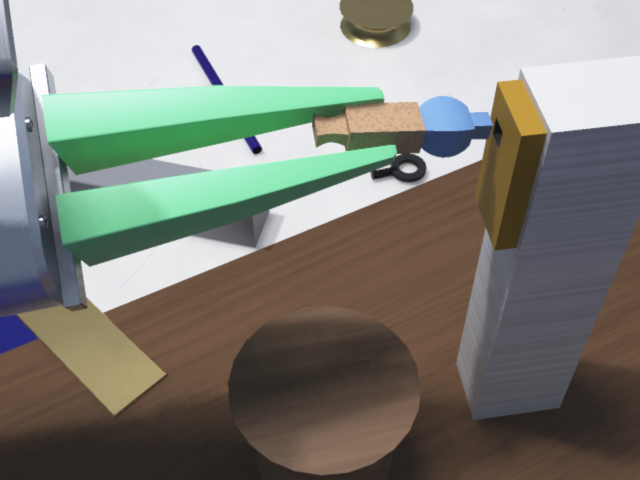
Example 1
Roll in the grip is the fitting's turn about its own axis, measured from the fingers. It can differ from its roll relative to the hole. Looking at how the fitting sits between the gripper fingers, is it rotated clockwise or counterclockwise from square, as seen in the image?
Counterclockwise

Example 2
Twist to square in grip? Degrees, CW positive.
+24°

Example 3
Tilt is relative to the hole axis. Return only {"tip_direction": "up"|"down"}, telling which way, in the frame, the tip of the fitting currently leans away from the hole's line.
{"tip_direction": "down"}

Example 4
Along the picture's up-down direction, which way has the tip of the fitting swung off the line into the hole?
Downward

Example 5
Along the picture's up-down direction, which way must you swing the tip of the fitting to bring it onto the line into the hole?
Upward

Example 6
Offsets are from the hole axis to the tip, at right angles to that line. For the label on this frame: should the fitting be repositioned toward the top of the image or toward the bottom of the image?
Bottom

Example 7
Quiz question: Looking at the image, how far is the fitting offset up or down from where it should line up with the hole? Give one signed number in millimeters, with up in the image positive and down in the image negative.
+3.0 mm

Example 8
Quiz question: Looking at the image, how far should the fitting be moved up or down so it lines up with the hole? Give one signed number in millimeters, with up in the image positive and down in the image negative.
-3.0 mm

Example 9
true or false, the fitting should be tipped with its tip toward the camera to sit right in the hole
true
